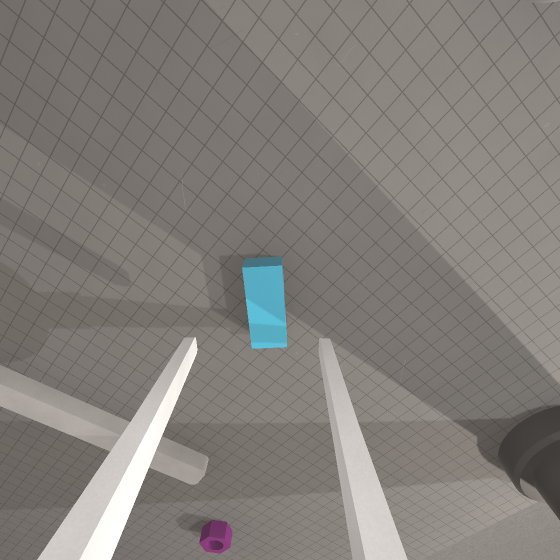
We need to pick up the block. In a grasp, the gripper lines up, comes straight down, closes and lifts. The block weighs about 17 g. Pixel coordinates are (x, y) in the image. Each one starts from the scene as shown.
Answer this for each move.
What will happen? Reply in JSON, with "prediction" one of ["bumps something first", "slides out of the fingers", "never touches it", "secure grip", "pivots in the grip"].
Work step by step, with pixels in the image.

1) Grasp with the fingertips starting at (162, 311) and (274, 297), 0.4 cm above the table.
Way in: a finger hits the block at (280, 297).
Answer: {"prediction": "bumps something first"}

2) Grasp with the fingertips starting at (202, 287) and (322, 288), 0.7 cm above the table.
Way in: clear.
The fingers overlap it by 0.9 cm from their tips.
Width at the pads: 2.2 cm
Once gripped, the pads press on it head-on.
Weight: about 17 g
Center of mass: (266, 303), 1.0 cm horizontally from the middle of where it's gripped
The pads can hold that.
Answer: {"prediction": "secure grip"}

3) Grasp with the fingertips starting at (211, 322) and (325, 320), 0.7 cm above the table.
Way in: clear.
The fingers overlap it by 0.9 cm from their tips.
Width at the pads: 2.2 cm
Once gripped, the pads press on it head-on.
Weight: about 17 g
Center of mass: (266, 303), 1.3 cm horizontally from the middle of where it's gripped
The pads can hold that.
Answer: {"prediction": "secure grip"}

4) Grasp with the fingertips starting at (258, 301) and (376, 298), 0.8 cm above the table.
Way in: a finger hits the block at (249, 314).
Answer: {"prediction": "bumps something first"}

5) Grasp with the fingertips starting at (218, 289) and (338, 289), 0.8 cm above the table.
Way in: clear.
The fingers overlap it by 0.8 cm from their tips.
Width at the pads: 2.2 cm
Once gripped, the pads press on it head-on.
Weight: about 17 g
Center of mass: (266, 303), 0.9 cm horizontally from the middle of where it's gripped
The pads can hold that.
Answer: {"prediction": "secure grip"}

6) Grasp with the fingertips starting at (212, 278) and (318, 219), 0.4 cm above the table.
Way in: clear.
The fingers overlap it by 1.2 cm from their tips.
They meet a corner or a slope.
That's too steep for friction to hold.
Answer: {"prediction": "slides out of the fingers"}
